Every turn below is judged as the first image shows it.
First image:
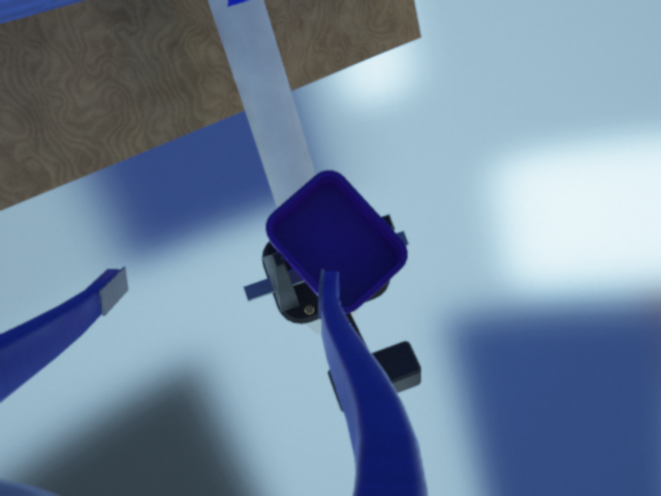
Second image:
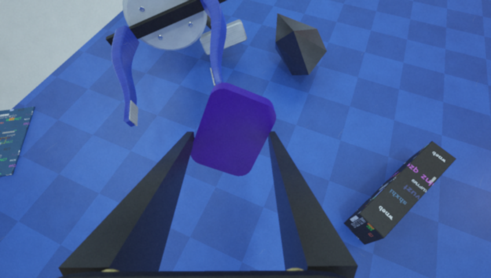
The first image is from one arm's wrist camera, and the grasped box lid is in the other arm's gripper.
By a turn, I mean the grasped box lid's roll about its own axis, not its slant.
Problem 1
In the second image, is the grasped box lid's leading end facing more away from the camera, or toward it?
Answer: away

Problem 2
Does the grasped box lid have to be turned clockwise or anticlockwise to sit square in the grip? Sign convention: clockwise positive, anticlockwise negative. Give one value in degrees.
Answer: 22

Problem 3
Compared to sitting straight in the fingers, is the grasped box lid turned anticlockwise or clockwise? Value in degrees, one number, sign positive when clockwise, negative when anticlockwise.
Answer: -22
